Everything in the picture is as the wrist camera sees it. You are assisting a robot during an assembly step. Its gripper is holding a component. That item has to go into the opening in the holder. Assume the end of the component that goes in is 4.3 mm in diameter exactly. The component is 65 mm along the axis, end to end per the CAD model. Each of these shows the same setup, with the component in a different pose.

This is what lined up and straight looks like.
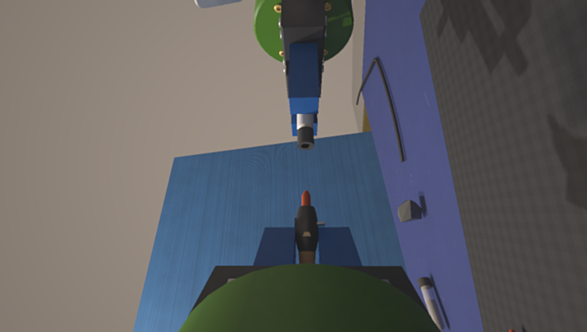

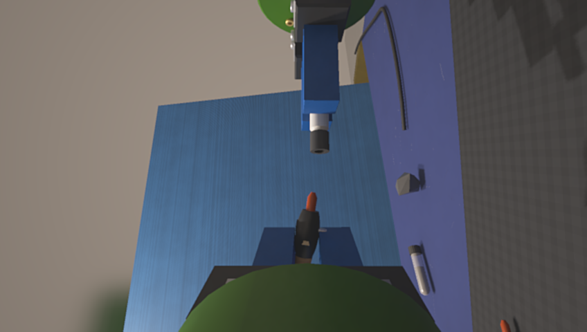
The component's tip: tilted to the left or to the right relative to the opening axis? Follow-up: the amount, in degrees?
right, 9.1 deg

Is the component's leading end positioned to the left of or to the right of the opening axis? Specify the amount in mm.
left, 3.1 mm

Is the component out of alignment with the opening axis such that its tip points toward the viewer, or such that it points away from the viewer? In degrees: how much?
toward, 11.4 deg

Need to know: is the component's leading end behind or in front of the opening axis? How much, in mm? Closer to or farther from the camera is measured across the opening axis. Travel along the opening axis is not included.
in front, 0.4 mm
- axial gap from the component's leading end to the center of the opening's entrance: 18.9 mm

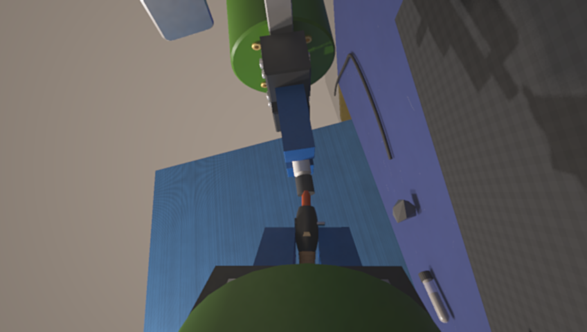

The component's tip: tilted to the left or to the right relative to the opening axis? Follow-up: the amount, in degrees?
right, 8.0 deg

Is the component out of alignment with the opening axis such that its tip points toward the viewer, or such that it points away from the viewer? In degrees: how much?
away, 3.8 deg

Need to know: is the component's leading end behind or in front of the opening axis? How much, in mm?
in front, 6.7 mm
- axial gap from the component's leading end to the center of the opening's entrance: 0.3 mm

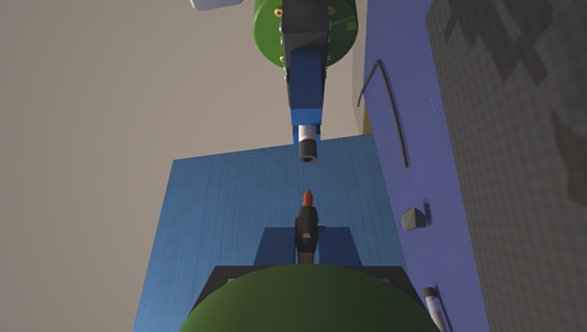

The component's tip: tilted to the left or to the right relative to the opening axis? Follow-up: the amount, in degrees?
right, 3.3 deg

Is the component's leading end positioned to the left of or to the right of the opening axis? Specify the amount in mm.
0.0 mm

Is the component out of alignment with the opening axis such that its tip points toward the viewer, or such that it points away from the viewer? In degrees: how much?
toward, 4.1 deg

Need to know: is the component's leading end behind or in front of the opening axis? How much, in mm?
behind, 3.6 mm
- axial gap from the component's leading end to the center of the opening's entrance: 14.6 mm

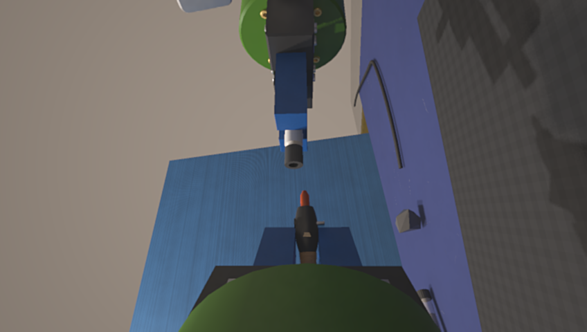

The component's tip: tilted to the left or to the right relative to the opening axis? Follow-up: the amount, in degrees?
left, 2.0 deg

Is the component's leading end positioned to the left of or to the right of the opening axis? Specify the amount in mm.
right, 5.0 mm

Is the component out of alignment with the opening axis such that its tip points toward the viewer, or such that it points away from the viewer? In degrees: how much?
toward, 1.1 deg

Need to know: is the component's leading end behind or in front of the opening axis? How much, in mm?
behind, 6.1 mm
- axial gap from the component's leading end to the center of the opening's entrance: 10.8 mm

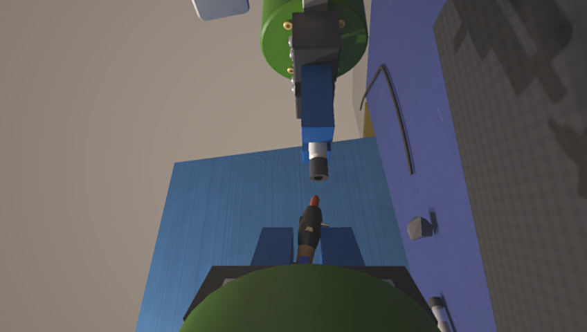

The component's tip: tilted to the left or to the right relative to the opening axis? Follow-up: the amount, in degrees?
right, 9.7 deg

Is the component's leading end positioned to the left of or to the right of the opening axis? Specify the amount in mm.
left, 1.6 mm

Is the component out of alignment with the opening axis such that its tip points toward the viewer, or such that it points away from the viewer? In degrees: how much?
away, 16.5 deg

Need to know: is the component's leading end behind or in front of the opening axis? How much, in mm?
behind, 10.5 mm
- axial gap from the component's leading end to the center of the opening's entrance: 5.2 mm

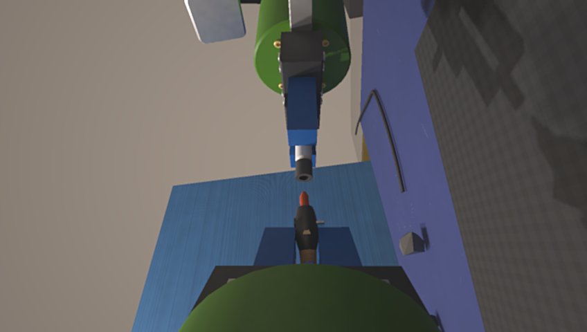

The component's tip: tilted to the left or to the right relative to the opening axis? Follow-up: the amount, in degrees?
left, 3.0 deg

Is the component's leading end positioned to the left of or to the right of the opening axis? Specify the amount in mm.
left, 0.1 mm

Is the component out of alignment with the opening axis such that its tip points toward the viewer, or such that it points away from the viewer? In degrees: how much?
toward, 0.8 deg

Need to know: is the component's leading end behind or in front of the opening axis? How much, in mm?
in front, 1.6 mm
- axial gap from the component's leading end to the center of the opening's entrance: 8.6 mm

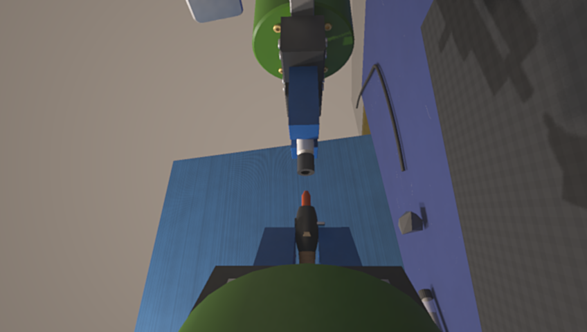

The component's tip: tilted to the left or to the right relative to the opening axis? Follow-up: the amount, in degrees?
right, 0.2 deg

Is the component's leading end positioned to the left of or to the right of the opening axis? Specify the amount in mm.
0.0 mm

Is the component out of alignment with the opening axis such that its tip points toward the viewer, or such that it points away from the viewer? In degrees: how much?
away, 0.4 deg

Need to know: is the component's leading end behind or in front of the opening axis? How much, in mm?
in front, 3.1 mm
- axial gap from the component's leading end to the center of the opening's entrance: 11.0 mm
